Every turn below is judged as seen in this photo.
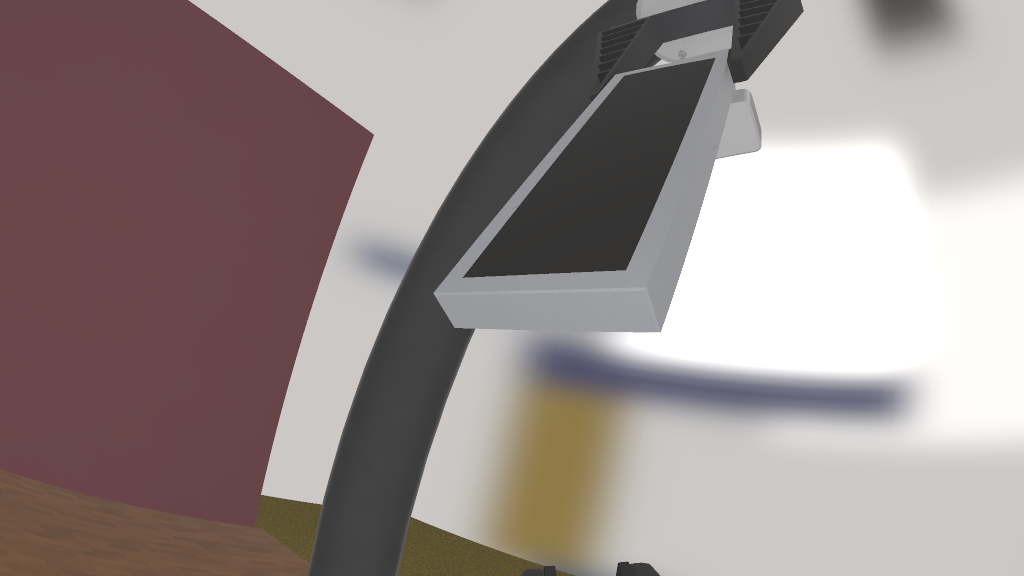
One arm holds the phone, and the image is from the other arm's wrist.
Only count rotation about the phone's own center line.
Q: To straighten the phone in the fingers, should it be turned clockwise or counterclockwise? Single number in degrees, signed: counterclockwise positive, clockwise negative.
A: 2
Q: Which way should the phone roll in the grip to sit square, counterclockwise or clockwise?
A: counterclockwise
